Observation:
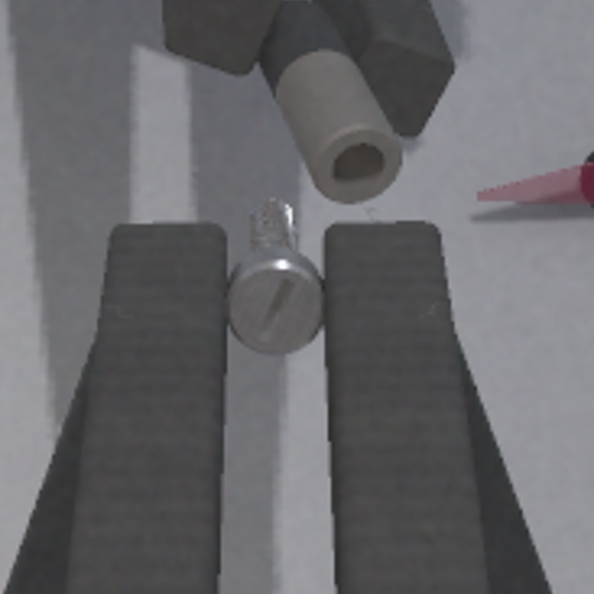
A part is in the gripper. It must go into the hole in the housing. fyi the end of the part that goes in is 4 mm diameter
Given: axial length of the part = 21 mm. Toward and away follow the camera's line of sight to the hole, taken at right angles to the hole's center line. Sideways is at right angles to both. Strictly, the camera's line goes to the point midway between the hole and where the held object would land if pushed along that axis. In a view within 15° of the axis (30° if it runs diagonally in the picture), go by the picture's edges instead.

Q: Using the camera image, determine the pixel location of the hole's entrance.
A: (358, 166)
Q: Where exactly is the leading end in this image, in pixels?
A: (272, 218)
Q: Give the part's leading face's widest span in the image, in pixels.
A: 46 px
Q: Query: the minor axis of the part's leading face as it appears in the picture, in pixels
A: 43 px
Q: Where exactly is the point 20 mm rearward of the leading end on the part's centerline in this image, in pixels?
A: (275, 304)
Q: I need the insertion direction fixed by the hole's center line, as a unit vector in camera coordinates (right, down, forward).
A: [-0.24, -0.48, 0.84]
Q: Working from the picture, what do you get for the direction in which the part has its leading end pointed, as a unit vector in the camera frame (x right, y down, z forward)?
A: [-0.02, -0.23, 0.97]
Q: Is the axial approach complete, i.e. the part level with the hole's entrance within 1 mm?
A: yes
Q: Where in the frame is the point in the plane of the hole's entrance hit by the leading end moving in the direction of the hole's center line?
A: (270, 213)
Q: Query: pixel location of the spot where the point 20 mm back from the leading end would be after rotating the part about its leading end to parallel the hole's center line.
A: (332, 365)
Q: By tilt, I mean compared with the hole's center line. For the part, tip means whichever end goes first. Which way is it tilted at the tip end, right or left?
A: right
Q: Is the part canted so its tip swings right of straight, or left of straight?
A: Right
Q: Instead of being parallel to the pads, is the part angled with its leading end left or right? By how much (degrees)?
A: left, 0.7 degrees
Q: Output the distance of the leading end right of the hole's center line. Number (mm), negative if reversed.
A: -9
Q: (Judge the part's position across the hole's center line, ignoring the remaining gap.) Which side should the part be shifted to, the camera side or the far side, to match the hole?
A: The camera side, 1 mm.
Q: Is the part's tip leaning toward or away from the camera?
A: It's leaning away from the camera.
